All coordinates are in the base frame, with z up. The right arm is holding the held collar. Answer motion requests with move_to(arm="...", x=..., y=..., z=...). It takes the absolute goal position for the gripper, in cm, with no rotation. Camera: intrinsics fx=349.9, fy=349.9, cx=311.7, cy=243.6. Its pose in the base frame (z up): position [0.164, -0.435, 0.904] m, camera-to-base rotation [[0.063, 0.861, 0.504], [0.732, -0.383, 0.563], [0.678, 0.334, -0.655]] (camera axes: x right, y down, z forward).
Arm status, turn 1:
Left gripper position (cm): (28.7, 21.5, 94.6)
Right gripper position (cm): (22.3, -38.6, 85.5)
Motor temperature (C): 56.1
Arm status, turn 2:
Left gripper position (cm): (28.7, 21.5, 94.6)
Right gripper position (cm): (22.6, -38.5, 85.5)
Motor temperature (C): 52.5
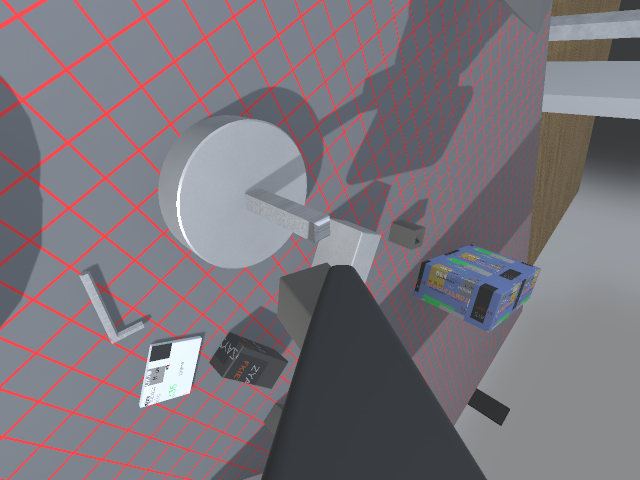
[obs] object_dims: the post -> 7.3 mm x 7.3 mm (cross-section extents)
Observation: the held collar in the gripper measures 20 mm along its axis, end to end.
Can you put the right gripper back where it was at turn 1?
move_to(arm="right", x=22.3, y=-38.6, z=85.5)
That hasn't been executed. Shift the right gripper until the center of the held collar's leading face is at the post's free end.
move_to(arm="right", x=22.1, y=-36.3, z=84.2)
